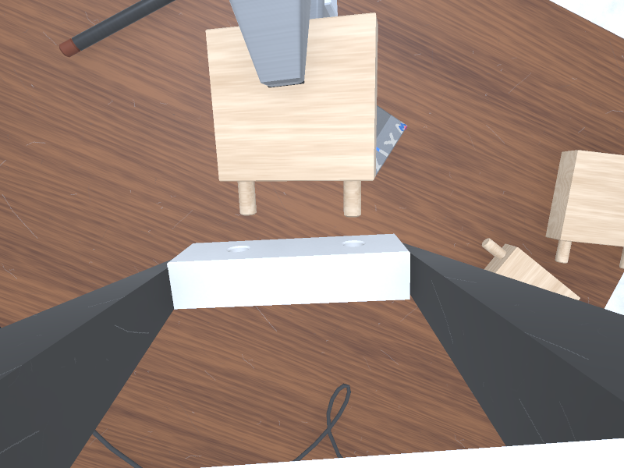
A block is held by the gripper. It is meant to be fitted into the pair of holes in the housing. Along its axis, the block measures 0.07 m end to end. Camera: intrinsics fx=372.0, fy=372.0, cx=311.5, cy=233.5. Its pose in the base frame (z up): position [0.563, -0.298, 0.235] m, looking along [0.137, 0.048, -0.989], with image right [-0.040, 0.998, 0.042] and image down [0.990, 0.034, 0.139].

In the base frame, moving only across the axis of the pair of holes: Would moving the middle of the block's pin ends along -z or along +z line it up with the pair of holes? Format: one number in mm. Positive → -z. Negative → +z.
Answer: -13

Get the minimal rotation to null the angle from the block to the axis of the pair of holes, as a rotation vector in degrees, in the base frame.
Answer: [0, -1, 1]

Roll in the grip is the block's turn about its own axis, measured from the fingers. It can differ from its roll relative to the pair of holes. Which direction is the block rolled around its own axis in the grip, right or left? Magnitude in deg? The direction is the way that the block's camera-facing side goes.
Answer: 0°

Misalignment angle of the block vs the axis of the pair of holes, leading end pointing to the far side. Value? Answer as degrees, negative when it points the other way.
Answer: +1

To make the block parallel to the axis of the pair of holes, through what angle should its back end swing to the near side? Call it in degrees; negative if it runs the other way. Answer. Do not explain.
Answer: -1

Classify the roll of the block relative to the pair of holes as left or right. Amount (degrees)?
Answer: 11° left

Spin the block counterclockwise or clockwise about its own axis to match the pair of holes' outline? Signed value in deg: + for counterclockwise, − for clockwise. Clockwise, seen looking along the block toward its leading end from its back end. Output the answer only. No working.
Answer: +11

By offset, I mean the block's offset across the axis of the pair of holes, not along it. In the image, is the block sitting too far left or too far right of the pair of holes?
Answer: Right

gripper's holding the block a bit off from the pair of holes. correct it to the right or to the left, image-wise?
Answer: to the left

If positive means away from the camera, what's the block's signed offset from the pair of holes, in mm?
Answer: +13 mm

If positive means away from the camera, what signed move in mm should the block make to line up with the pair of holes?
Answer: -13 mm

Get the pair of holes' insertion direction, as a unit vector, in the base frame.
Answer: [0.99, 0.10, -0.09]

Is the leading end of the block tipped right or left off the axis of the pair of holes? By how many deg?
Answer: 1° left
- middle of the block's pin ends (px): [298, 215]
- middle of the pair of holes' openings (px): [295, 246]
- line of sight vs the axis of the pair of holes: 75°
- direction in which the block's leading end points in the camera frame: [0.03, 0.97, 0.25]
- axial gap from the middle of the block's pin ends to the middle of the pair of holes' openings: 10 mm
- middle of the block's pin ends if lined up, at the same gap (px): [294, 221]
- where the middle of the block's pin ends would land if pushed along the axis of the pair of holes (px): [300, 237]
